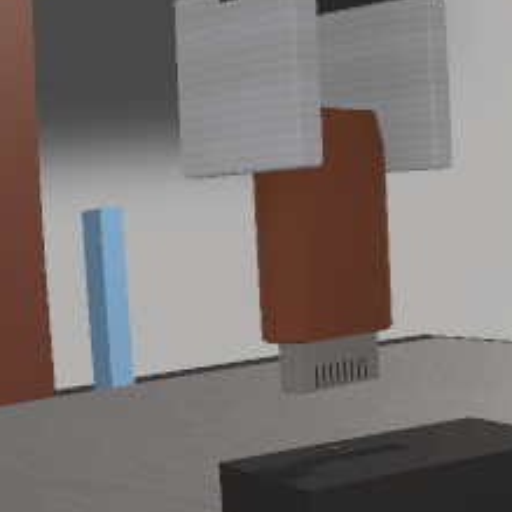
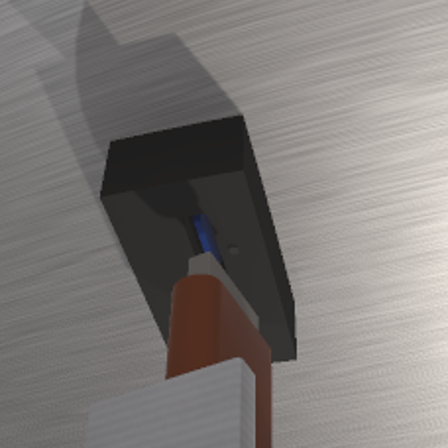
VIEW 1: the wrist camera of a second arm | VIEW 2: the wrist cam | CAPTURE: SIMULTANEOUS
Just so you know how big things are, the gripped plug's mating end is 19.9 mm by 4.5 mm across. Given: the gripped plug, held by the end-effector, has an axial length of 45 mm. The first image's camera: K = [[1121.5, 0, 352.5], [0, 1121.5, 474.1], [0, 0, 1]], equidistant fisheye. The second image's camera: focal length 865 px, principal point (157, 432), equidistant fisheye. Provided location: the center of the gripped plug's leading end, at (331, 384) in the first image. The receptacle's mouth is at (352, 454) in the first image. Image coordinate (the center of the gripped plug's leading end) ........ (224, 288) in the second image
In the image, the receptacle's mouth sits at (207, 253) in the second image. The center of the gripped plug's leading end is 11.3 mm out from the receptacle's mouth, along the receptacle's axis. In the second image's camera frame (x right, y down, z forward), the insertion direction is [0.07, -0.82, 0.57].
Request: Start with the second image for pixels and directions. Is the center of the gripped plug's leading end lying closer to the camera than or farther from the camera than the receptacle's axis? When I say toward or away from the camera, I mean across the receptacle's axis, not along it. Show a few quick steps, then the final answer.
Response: The second image: tip at (224, 288), receptacle at (207, 253)
The first image: tip at (331, 384), receptacle at (352, 454)
Let g be the gap along the axis, d the offset away from the second image's camera, and s the offset to the right in the second image
s ≈ 3.5 mm
In the second image it looks 6.4 mm out along the axis: 0.68 g + 0.73 d - 0.01 s = 6.4
In the first image it looks 11.6 mm out along the axis: 0.98 g + 0.07 d + 0.2 s = 11.6
Solving: g = 11.2 mm, d = -1.7 mm
Answer: closer
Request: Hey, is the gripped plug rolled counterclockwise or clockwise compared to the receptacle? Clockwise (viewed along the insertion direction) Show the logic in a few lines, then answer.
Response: Across its tip, its midline runs from (214, 292) to (235, 285)
Matched to the receptacle, that would run from (213, 290) to (236, 287)
So it's rolled about 14° counterclockwise
Answer: counterclockwise
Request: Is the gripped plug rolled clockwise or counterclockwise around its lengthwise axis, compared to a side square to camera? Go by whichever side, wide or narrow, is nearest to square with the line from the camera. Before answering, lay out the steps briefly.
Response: Across its tip, its midline runs from (214, 292) to (235, 285)
Square to the camera, that would run from (212, 288) to (237, 289)
So it's rolled about 29° counterclockwise
Answer: counterclockwise
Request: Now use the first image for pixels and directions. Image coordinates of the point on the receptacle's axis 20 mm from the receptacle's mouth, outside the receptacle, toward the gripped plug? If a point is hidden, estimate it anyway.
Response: (346, 332)
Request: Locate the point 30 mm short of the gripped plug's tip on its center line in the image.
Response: (322, 201)
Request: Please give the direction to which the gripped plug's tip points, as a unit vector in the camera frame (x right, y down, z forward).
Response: [0.05, 0.97, 0.22]
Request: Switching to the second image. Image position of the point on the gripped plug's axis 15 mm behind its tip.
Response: (223, 350)
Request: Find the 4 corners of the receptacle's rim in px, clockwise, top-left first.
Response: (180, 217), (206, 212), (232, 287), (208, 291)
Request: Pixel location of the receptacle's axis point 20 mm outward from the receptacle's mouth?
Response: (204, 329)
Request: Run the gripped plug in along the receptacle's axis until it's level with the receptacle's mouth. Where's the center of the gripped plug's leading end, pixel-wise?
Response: (225, 247)
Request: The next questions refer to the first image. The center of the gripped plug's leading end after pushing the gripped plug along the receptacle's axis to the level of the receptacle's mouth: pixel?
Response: (335, 452)
